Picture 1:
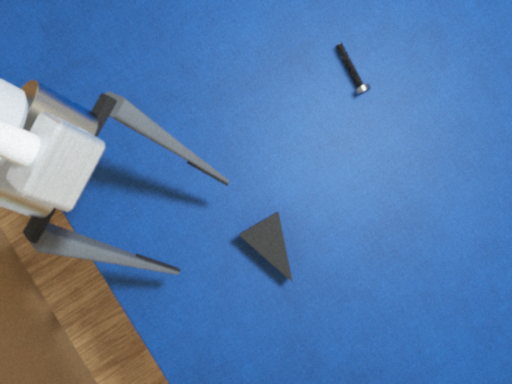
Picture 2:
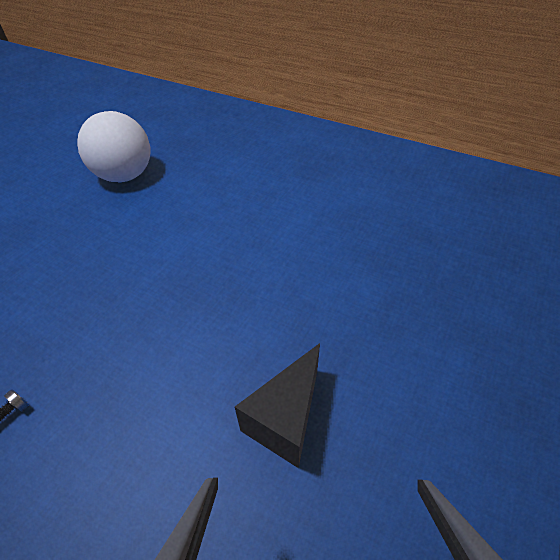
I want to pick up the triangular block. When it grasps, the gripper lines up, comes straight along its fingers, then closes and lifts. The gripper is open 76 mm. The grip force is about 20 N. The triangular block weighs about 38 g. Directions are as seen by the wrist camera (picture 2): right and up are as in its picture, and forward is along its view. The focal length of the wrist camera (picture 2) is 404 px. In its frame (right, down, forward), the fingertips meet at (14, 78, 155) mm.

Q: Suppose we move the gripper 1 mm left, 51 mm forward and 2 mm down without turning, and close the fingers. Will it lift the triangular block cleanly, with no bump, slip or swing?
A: No.
